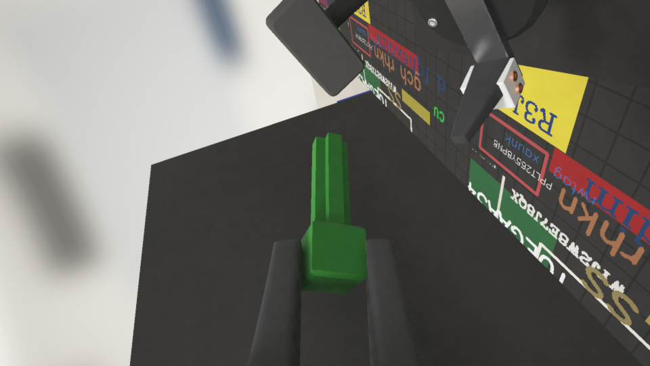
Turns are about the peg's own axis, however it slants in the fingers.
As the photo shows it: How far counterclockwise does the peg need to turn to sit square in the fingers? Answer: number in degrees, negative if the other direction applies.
+19
